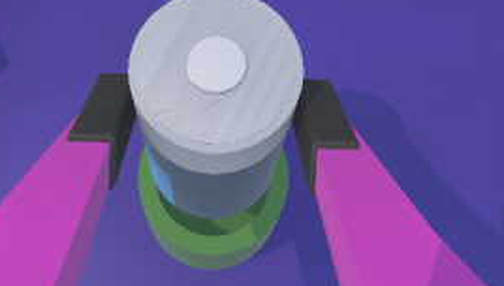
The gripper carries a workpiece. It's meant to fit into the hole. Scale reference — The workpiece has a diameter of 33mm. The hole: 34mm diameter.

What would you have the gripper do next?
It's lined up and straight, so slide it straight in.

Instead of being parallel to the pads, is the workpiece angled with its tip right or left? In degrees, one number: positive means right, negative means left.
0.1
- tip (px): [213, 153]
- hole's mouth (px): [213, 174]
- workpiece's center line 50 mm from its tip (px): [215, 86]
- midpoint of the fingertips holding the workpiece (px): [215, 98]
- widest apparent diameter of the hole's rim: 118 px
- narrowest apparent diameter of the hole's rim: 116 px
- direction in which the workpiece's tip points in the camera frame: [-0.04, 0.49, 0.87]
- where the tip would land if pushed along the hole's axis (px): [212, 174]
